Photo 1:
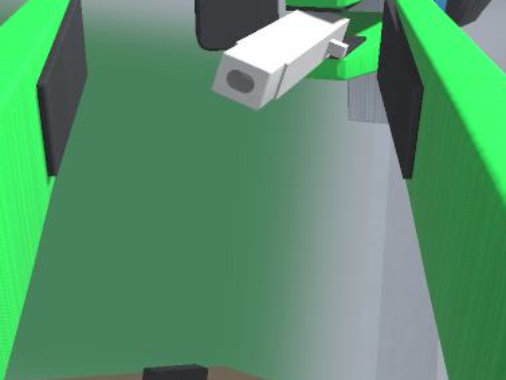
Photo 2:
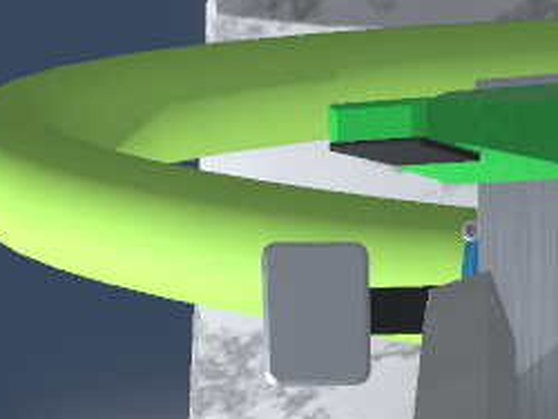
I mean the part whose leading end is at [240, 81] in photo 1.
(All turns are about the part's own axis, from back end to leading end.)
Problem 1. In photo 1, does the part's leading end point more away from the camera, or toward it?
toward

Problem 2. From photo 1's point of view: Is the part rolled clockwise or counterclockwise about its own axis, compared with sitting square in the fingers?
clockwise

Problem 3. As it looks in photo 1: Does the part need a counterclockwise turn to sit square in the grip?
yes
